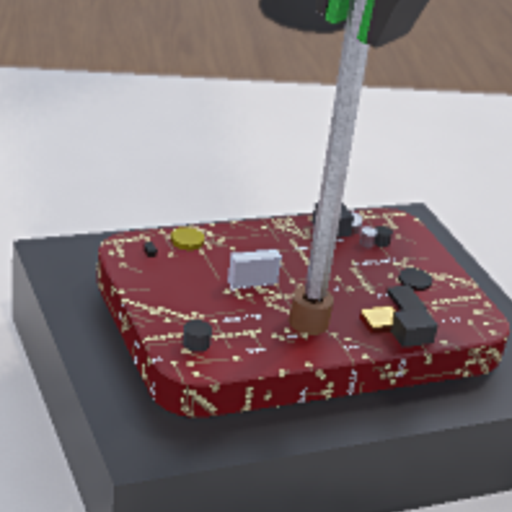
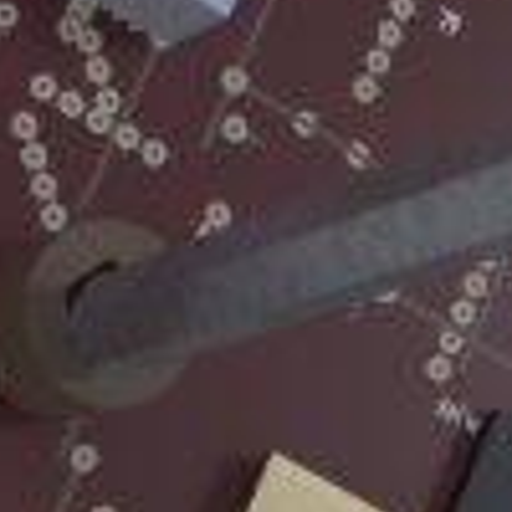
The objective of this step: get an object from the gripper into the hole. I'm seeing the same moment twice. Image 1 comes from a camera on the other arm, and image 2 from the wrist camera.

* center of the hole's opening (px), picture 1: (313,297)
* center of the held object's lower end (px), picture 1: (315,294)
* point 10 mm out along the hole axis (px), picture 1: (321,257)
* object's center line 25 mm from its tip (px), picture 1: (332,188)
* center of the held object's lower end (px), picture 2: (110,326)
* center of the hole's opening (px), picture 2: (112,313)
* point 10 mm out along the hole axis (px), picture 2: (201,287)
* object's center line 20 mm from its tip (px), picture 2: (303,258)
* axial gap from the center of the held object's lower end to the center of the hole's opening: 1.3 mm
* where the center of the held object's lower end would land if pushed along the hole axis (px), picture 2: (99,329)
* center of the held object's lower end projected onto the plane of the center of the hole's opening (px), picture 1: (314,299)
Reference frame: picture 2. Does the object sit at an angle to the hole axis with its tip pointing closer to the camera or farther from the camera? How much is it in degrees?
1 deg closer
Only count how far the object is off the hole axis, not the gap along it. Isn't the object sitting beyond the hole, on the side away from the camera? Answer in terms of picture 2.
No
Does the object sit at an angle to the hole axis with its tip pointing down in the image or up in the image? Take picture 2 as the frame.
down
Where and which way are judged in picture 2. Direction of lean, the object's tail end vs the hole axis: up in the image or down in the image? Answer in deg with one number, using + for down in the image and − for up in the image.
-2
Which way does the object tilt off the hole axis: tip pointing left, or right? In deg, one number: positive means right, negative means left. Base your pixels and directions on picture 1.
1
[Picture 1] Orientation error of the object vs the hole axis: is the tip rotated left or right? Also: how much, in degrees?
1 deg right
